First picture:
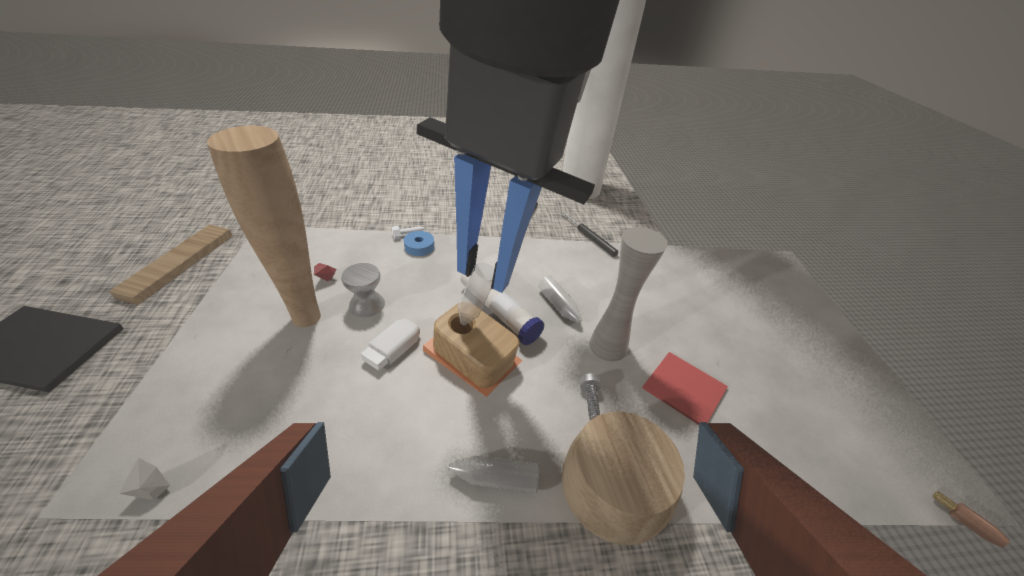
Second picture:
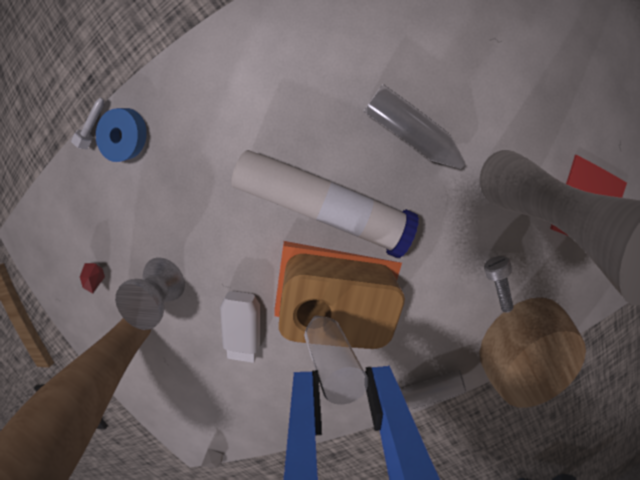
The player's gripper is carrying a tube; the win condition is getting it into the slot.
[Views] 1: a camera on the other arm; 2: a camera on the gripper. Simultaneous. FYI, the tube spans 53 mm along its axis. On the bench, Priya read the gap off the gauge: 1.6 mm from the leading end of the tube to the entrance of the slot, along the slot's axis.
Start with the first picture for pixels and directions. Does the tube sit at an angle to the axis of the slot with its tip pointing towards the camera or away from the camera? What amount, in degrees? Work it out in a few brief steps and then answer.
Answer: Tip at (463, 323)
50 mm back along its center line: (484, 273)
If it were straight, that would be at (469, 273)
The difference has a component of 3.1 px away from the camera
At about 1.09 px/mm, that's 3.1 / 1.09 = 2.8 mm
Its rear end leans asin(2.8 / 50) = 3° that way, so its tip points towards the camera
Answer: towards, 3 degrees

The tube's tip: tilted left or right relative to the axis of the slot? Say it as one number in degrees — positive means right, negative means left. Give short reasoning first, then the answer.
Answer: Tip at (463, 323)
50 mm back along its center line: (484, 273)
If it were straight, that would be at (469, 273)
The difference has a component of 14.8 px right
At about 1.56 px/mm, that's 14.8 / 1.56 = 9.5 mm
Its rear end leans asin(9.5 / 50) = 11° that way, so its tip points left
Answer: -11

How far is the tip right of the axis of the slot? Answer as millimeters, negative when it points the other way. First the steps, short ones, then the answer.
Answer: Tip at (463, 323), slot at (462, 323)
Gap along the axis ≈ 1.6 mm
Pushed straight in, it lands at (463, 324)
Its miss has a component of 1.1 px right
Scale that way ≈ 1.39 px/mm
Offset = 1.1 / 1.39 = 0.8 mm
Answer: 0.8
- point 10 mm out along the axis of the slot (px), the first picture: (463, 314)
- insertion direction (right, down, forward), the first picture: [-0.16, 0.69, 0.71]
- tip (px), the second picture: (316, 319)
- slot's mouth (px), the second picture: (314, 316)
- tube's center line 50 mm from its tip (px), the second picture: (343, 381)
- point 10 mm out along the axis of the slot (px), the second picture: (315, 329)
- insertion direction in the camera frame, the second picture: [-0.05, -0.40, 0.92]
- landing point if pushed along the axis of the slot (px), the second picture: (316, 317)

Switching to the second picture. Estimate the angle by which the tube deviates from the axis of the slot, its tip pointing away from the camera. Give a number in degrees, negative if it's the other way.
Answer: 8
